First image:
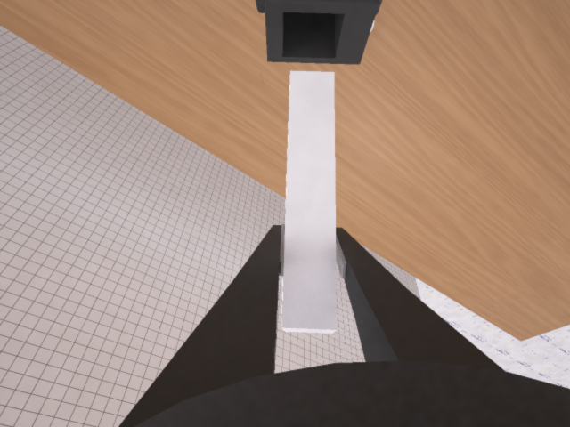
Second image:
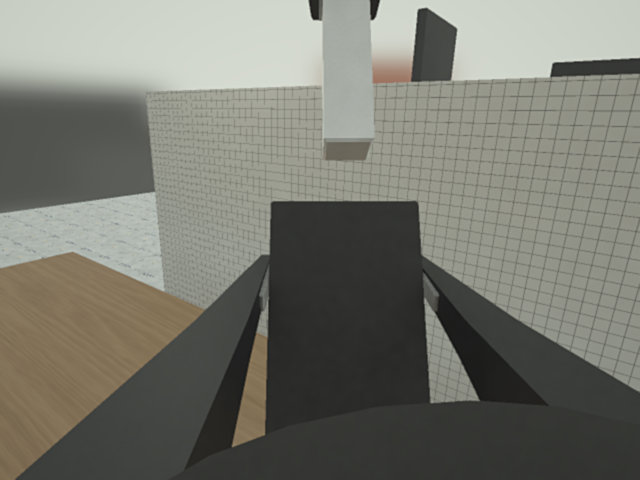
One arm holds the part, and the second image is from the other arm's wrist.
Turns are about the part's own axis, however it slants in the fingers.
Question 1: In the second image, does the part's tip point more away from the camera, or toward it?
Toward

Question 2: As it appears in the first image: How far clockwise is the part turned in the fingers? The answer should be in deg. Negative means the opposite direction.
0

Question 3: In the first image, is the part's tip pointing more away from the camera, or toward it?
Away
